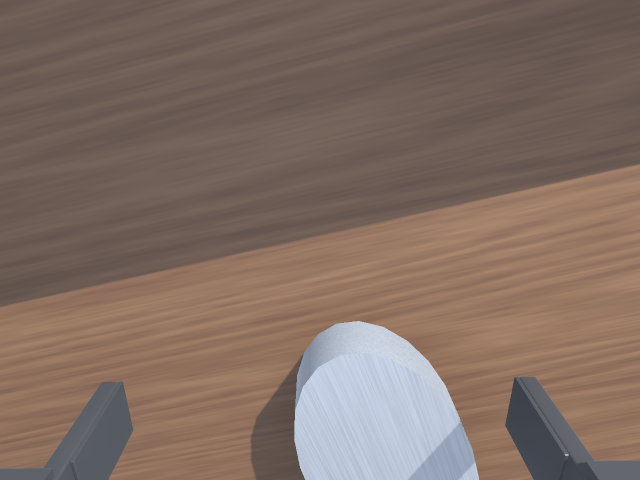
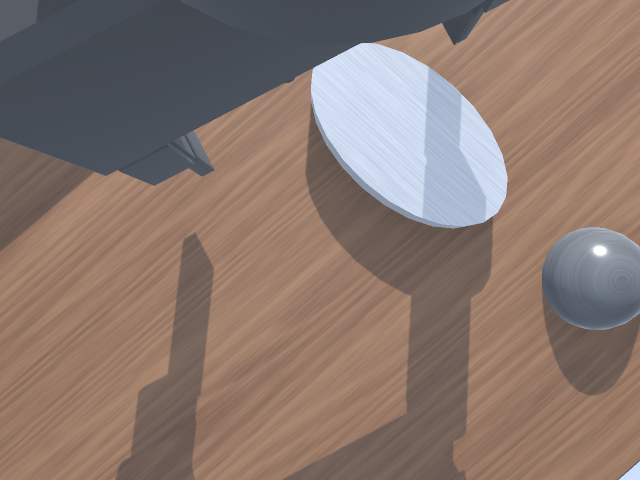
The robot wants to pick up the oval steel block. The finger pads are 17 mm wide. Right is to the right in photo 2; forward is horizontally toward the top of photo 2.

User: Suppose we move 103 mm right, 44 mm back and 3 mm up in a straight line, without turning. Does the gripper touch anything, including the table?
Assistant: No.
